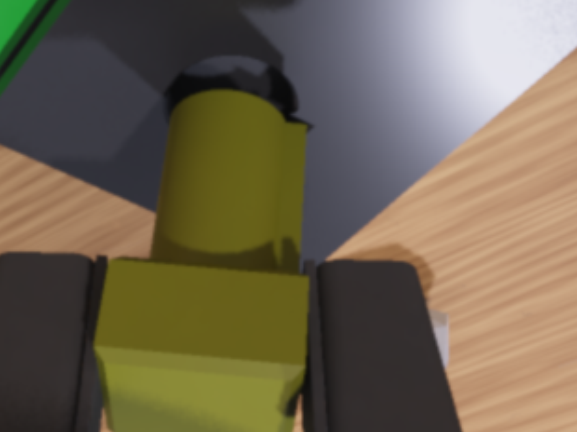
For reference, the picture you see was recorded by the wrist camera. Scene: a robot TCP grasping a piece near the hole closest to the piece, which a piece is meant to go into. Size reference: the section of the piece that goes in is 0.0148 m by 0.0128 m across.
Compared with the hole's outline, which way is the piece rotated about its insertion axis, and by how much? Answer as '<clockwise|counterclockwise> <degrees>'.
counterclockwise 32.8
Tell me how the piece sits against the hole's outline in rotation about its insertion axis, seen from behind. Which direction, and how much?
Counterclockwise, 32.8 degrees
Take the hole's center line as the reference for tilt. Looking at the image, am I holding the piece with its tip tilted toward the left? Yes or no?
No
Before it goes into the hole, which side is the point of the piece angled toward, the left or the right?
It's angled toward the right.
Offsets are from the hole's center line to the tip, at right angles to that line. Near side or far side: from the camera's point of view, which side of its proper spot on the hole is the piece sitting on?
Near side
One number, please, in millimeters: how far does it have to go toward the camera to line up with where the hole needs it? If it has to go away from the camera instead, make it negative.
-1.6 mm
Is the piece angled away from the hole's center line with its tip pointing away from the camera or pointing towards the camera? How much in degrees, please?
8.4° towards
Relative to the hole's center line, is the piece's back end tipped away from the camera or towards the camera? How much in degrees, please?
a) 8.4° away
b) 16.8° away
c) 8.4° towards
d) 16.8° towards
a
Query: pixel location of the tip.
[228, 124]
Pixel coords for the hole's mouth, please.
[230, 107]
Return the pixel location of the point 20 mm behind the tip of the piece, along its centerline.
[210, 287]
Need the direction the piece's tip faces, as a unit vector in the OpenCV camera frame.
[0.10, -0.77, 0.64]
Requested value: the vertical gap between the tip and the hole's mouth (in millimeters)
4.6
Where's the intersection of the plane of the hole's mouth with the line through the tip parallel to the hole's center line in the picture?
[228, 96]
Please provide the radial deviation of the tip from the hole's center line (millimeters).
1.7
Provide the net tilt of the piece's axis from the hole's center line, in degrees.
10.0
